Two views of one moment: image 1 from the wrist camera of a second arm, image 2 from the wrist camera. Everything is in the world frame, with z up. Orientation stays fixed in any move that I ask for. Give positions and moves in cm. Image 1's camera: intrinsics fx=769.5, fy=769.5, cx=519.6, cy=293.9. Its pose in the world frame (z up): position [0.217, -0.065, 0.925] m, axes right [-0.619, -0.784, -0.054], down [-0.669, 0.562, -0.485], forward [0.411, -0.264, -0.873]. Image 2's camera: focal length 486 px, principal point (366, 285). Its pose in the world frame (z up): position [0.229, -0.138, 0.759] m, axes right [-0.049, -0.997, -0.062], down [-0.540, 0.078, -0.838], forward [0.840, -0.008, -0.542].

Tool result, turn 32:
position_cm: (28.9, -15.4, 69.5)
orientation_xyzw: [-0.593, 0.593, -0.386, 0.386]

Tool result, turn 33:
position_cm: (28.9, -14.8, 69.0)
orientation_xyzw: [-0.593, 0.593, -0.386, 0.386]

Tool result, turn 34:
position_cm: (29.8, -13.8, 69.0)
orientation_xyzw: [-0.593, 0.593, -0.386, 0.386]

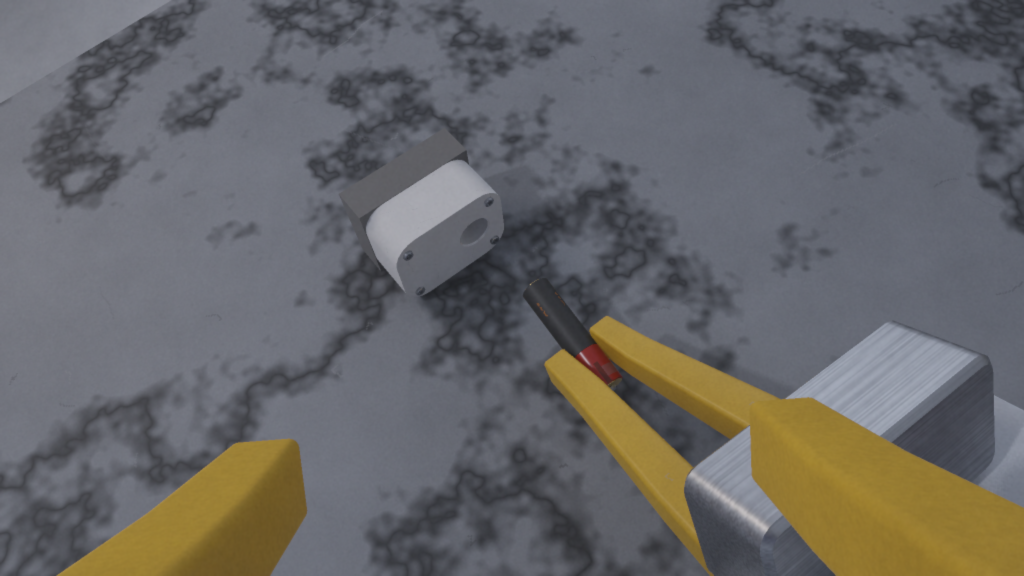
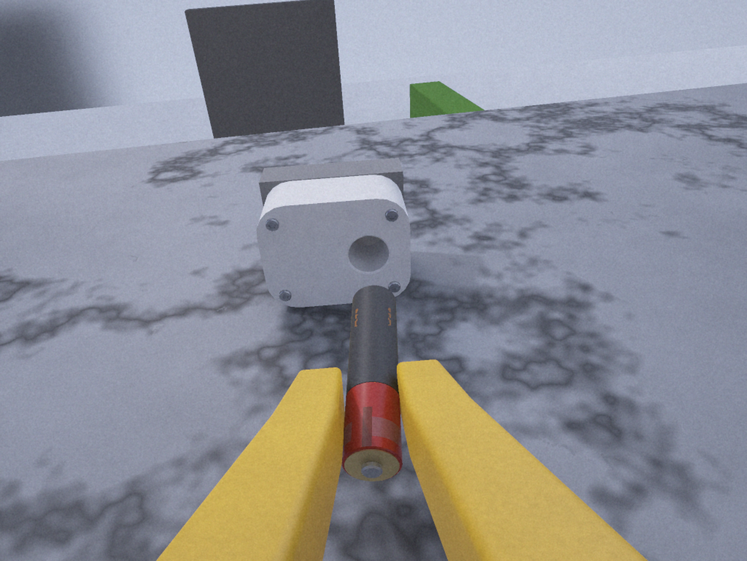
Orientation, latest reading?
[-0.593, 0.593, -0.386, 0.386]
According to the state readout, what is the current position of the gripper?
(29.8, -13.8, 69.0)
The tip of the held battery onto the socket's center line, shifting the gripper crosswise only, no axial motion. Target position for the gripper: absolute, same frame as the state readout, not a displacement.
(29.8, -13.8, 68.2)
